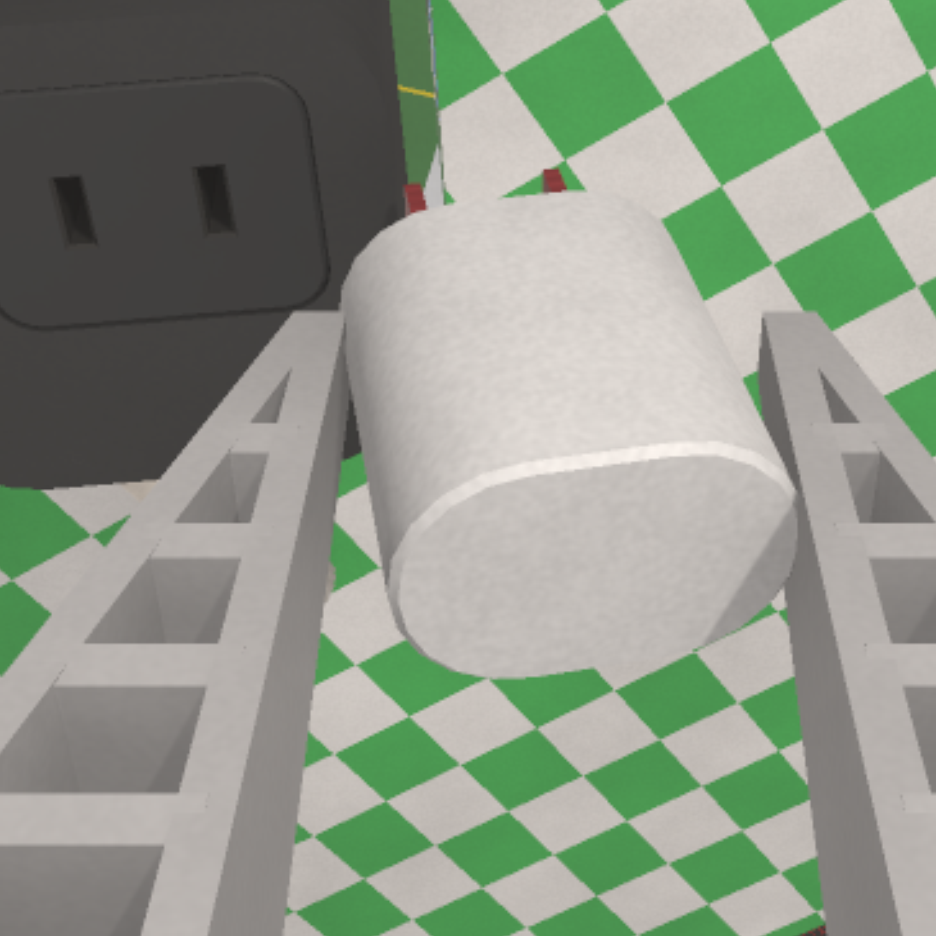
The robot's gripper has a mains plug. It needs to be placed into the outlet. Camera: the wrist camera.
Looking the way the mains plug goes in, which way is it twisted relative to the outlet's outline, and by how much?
Clockwise, 2.2°
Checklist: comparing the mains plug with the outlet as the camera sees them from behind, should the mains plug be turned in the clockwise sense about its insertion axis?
No
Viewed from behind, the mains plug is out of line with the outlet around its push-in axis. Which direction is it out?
Clockwise
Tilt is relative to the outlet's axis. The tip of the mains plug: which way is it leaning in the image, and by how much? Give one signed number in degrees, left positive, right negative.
6.4°
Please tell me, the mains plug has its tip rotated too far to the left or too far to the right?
Too far to the left.
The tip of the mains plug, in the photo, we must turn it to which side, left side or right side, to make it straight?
right
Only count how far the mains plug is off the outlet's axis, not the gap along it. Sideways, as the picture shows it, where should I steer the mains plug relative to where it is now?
Further left
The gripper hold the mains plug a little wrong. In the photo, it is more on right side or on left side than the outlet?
Right side
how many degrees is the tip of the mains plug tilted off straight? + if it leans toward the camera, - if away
-1.6°
